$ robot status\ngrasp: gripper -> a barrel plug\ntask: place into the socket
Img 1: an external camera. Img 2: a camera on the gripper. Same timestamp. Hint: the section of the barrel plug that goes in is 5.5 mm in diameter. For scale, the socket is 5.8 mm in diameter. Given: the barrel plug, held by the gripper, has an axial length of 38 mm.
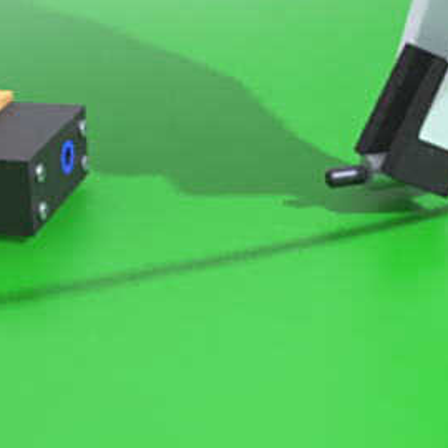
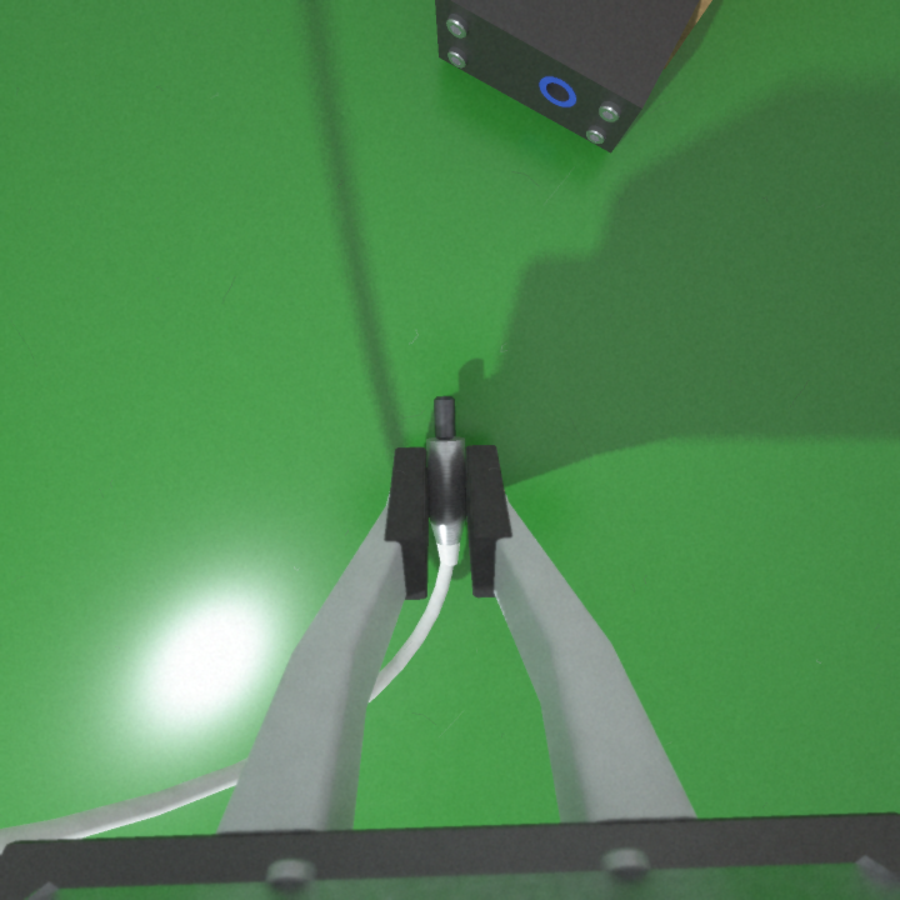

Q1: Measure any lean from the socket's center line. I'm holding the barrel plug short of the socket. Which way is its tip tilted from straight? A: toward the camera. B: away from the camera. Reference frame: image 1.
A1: A

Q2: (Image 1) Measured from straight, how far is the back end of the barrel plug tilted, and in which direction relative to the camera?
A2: 27.0°, away from the camera

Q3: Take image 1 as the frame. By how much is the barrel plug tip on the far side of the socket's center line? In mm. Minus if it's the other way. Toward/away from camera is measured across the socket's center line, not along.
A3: +9.3

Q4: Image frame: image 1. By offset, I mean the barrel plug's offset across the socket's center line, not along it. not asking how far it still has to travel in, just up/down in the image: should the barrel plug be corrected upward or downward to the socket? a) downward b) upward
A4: b

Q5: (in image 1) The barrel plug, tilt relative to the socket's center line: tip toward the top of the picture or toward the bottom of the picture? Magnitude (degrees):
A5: 10.5° down
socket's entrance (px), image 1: [67, 156]
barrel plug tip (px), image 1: [327, 178]
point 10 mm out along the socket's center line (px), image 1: [101, 159]
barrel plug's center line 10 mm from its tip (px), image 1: [362, 174]
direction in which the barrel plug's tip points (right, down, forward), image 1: [-0.98, 0.14, -0.15]
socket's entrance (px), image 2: [557, 92]
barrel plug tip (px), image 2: [444, 396]
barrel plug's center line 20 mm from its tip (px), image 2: [446, 473]
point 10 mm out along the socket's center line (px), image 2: [535, 136]
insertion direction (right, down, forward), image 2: [0.46, -0.88, -0.15]
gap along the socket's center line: 71.7 mm
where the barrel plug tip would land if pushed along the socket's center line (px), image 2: [584, 120]
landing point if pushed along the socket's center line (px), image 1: [77, 162]
